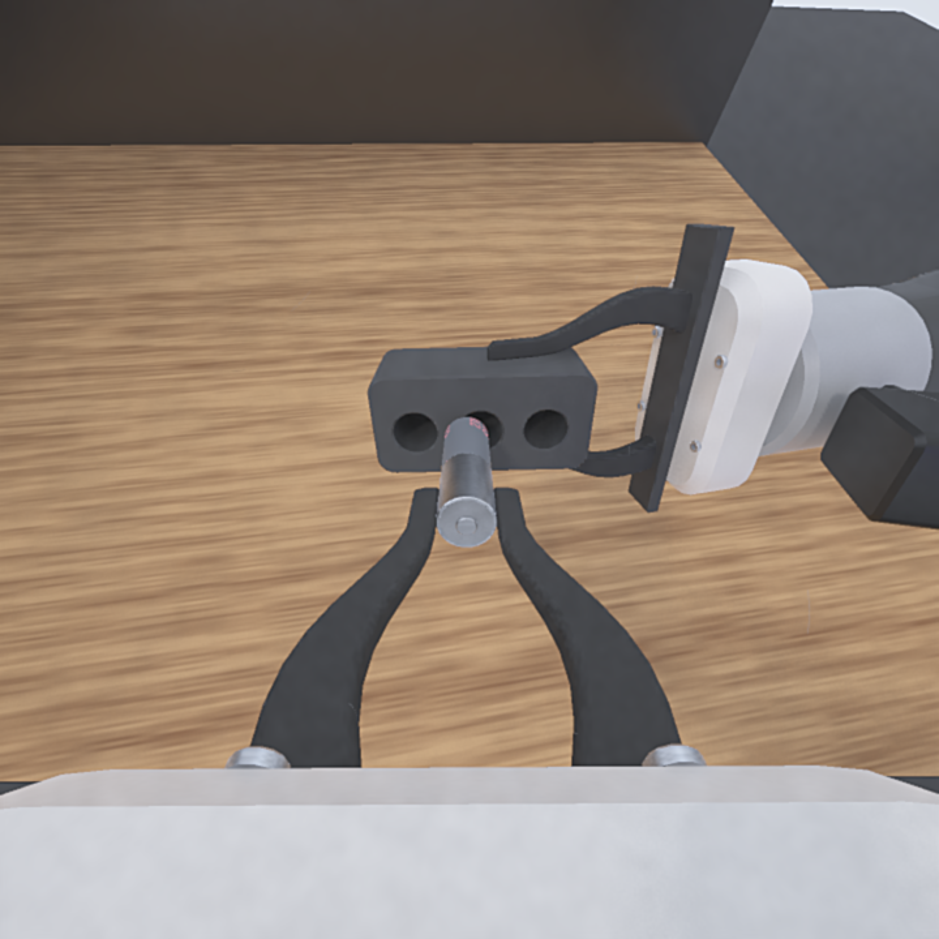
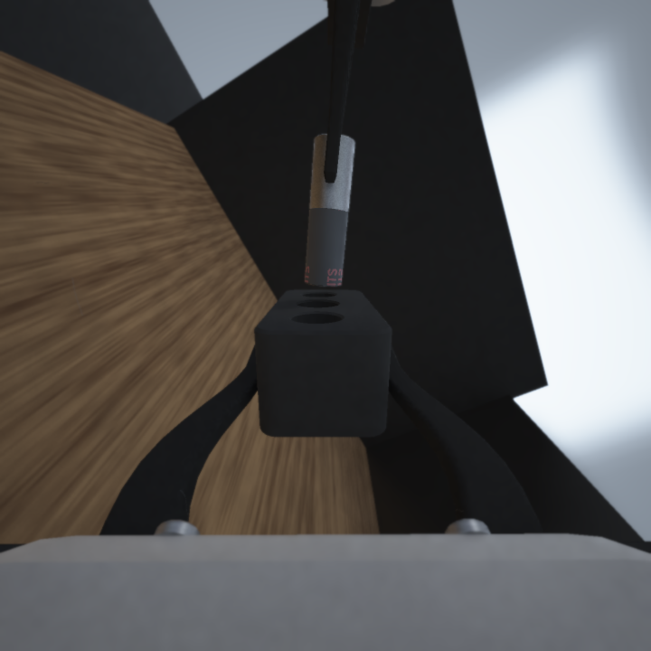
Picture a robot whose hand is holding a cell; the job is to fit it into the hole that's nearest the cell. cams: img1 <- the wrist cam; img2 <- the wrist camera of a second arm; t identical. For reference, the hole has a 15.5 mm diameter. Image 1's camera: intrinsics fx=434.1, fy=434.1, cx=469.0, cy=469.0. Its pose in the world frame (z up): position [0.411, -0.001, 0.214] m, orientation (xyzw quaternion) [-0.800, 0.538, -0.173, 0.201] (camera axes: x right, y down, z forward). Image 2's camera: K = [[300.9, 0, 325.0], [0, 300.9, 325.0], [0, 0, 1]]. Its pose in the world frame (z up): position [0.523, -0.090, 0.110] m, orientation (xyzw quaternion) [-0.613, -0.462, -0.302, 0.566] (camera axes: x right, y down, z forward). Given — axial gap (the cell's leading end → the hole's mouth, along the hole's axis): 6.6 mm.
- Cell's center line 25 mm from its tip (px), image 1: [466, 472]
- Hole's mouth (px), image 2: [317, 303]

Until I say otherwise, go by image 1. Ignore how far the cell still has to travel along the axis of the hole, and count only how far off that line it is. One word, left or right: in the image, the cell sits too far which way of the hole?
left

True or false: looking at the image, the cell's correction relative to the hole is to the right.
True

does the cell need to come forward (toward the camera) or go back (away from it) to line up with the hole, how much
back, 2.0 mm
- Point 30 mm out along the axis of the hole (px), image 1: [484, 480]
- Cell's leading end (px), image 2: [322, 284]

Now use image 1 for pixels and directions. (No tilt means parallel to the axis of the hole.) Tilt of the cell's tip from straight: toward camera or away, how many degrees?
Away, 5°
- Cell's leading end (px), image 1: [466, 437]
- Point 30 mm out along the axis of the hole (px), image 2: [317, 219]
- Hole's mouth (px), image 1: [480, 432]
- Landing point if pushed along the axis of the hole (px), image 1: [466, 427]
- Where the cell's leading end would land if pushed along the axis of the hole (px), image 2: [322, 301]
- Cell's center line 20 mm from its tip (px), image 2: [327, 230]

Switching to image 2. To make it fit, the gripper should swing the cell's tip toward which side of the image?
Right

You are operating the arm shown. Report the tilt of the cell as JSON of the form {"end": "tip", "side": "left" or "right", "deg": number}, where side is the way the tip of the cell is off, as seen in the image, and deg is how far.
{"end": "tip", "side": "left", "deg": 5}

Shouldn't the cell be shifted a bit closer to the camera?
Yes

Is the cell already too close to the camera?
No
